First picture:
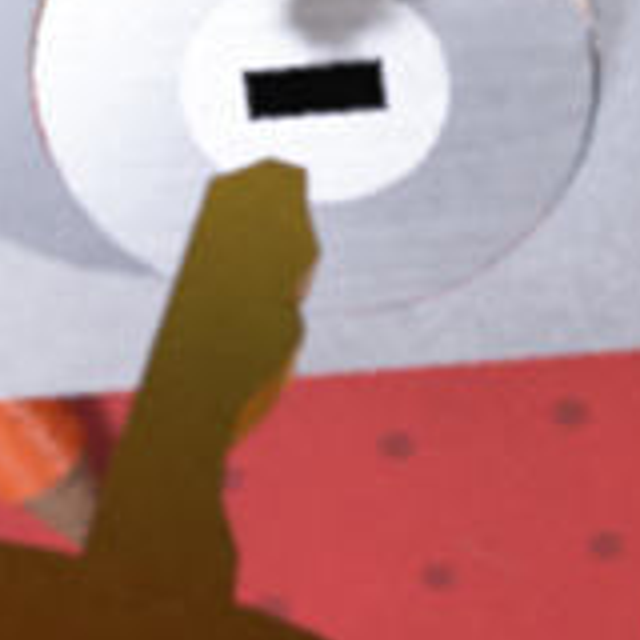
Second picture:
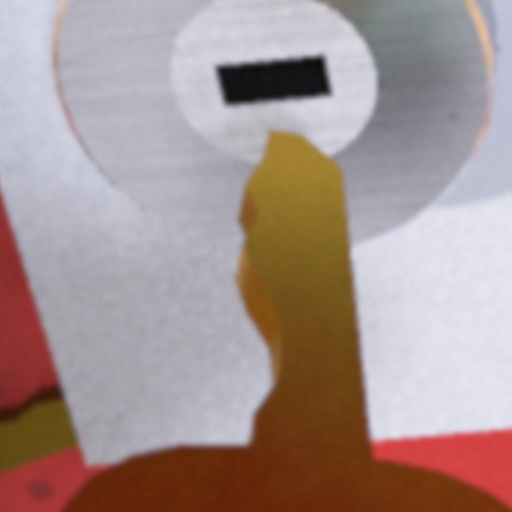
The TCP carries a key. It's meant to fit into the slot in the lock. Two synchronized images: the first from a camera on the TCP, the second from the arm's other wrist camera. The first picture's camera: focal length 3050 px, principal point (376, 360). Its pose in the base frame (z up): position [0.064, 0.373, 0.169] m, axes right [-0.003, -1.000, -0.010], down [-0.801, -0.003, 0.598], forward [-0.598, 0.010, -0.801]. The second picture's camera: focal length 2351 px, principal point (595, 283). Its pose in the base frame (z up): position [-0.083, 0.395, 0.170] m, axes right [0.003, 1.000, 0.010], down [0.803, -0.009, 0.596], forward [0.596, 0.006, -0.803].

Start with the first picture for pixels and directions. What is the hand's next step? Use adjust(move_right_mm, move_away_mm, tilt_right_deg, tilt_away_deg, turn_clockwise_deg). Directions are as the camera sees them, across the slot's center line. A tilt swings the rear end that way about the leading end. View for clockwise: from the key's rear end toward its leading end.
adjust(1.2, -0.1, 8, -1, -21)
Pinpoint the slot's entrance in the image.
(314, 89)
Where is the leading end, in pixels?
(282, 183)
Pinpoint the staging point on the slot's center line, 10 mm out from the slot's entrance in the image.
(308, 212)
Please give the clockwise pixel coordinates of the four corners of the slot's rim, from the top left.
(238, 68), (383, 55), (390, 111), (247, 123)
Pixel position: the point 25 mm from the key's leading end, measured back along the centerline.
(169, 550)
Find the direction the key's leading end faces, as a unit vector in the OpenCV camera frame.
[0.14, -0.59, 0.79]
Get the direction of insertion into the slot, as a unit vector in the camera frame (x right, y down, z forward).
[0.01, -0.60, 0.80]
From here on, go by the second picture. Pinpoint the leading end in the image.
(281, 150)
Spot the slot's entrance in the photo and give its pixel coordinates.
(274, 80)
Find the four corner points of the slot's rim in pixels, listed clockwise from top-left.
(214, 64), (324, 53), (333, 96), (224, 106)
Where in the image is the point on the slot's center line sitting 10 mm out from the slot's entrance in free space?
(256, 174)
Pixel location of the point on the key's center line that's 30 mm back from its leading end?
(306, 500)
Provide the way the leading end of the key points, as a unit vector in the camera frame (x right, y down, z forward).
[-0.14, -0.59, 0.79]
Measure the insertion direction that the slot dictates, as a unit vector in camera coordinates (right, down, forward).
[-0.01, -0.60, 0.80]
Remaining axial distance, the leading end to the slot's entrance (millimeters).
7.6 mm
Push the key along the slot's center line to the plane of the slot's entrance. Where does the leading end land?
(294, 79)
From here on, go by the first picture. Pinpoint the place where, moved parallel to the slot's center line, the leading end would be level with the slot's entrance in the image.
(288, 91)
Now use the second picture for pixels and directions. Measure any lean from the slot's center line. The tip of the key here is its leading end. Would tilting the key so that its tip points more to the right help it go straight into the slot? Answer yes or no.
yes
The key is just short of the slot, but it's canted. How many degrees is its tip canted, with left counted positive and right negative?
+8°
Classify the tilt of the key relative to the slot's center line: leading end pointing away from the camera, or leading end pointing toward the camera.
Away
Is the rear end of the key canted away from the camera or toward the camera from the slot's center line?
Toward
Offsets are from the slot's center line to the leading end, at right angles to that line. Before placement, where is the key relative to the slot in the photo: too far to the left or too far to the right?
It's too far to the right.
